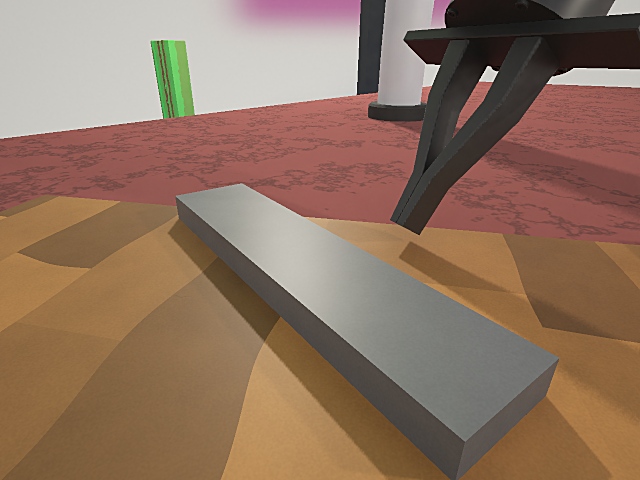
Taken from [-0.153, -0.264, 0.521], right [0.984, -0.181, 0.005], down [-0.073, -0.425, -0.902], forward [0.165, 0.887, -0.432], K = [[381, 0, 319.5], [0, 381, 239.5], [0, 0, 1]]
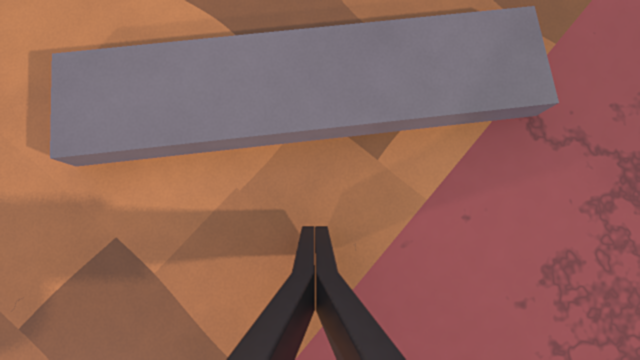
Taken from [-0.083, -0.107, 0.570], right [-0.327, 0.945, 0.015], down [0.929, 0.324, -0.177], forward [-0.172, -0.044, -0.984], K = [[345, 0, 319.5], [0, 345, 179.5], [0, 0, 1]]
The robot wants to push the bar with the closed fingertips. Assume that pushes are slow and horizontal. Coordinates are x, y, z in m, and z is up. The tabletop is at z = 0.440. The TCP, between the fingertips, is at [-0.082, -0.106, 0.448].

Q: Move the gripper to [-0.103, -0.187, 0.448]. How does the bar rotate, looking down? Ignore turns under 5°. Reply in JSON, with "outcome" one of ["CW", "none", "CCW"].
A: {"outcome": "CW"}
